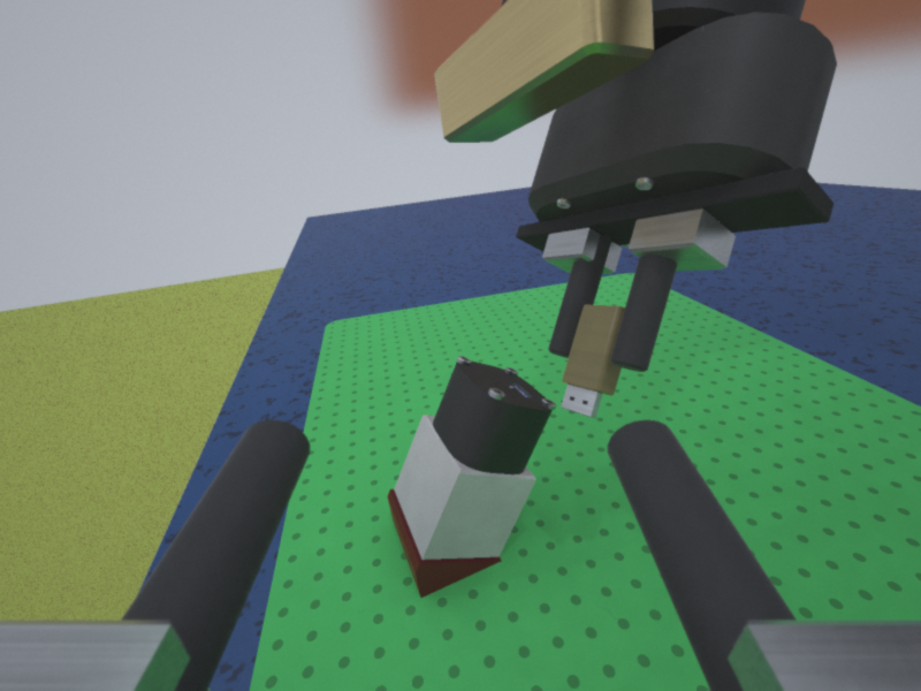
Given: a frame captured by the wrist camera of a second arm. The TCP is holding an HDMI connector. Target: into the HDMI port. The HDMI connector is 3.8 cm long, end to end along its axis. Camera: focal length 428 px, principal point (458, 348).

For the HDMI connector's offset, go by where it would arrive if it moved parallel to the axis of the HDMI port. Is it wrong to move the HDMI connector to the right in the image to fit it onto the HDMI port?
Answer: Yes
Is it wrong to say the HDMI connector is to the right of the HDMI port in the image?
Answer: No
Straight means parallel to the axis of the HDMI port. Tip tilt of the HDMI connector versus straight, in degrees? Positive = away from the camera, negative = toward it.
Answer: -15°
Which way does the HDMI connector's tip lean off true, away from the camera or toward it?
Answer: Toward
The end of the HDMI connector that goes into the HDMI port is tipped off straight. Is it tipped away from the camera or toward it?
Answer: toward
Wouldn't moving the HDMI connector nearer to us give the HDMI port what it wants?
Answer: No
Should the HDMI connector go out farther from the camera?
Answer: Yes
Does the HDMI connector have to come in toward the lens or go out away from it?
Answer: out
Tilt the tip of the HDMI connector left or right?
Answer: Left
